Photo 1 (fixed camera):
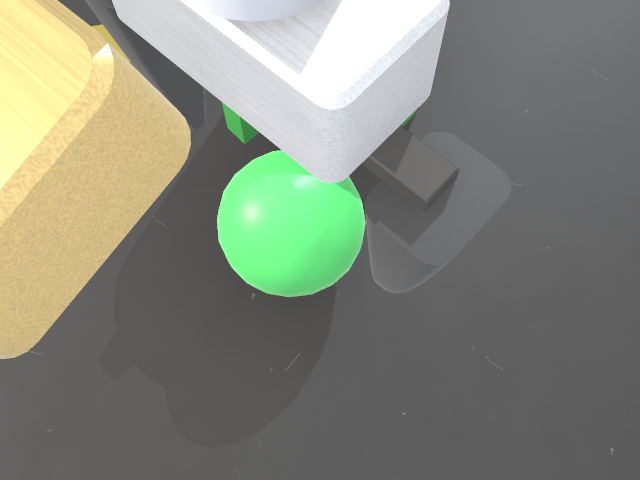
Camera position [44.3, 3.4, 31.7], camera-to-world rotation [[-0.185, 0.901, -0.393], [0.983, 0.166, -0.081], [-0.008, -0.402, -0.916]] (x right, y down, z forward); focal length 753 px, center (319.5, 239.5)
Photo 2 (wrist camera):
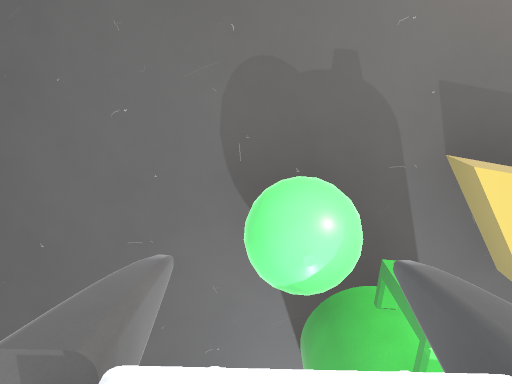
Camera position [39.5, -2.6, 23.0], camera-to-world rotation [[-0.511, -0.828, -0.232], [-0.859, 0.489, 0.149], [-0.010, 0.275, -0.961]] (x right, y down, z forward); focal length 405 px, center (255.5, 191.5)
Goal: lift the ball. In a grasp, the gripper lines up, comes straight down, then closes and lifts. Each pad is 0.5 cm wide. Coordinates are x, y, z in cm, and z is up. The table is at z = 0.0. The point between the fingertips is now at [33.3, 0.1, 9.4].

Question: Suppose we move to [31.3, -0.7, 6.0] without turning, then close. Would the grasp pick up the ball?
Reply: No
